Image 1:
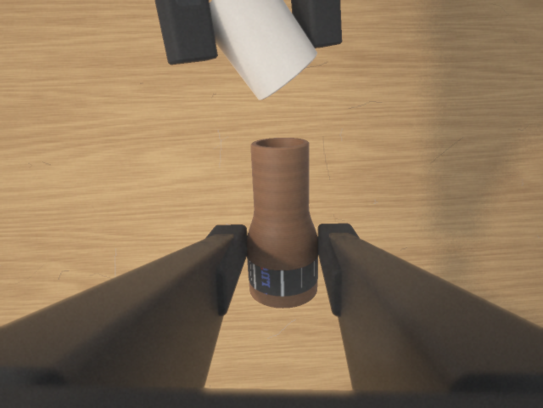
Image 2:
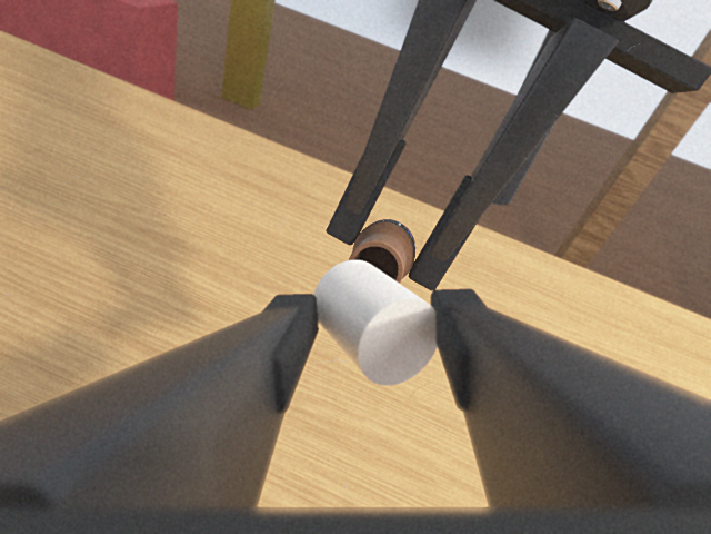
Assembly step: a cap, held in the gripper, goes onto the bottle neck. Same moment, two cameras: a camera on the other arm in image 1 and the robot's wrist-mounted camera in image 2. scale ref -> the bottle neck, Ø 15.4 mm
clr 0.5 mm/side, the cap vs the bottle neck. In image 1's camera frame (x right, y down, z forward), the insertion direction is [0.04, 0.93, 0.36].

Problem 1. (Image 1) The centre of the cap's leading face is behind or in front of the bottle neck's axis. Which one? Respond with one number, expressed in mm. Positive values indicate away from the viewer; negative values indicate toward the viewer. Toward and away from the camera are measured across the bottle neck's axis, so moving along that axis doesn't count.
+5.7
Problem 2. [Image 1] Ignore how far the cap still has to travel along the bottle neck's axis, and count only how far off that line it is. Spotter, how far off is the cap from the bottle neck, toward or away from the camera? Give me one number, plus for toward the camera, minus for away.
-5.7 mm
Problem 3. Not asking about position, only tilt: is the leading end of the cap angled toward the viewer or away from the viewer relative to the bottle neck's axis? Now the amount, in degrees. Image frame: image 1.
Away, 7°
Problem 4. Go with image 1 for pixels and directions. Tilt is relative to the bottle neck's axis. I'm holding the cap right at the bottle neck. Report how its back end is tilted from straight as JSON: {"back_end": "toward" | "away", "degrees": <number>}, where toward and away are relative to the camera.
{"back_end": "toward", "degrees": 7}
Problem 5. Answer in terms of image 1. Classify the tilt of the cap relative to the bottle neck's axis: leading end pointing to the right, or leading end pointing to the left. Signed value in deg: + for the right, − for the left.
+35
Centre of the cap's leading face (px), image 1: [287, 77]
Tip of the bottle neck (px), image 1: [279, 142]
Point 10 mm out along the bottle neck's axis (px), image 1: [278, 102]
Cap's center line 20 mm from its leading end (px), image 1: [238, 7]
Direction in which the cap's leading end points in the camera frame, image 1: [0.61, 0.71, 0.35]
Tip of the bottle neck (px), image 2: [375, 269]
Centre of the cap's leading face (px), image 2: [348, 297]
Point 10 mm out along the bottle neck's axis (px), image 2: [371, 276]
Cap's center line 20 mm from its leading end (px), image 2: [391, 334]
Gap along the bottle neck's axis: 15.8 mm
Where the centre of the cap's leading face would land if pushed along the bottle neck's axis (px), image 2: [357, 283]
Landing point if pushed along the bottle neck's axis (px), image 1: [288, 138]
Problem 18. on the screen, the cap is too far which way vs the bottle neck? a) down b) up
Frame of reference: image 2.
a
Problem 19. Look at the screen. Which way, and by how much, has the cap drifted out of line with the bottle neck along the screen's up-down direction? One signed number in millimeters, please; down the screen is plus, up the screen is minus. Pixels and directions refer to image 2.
+4.0 mm
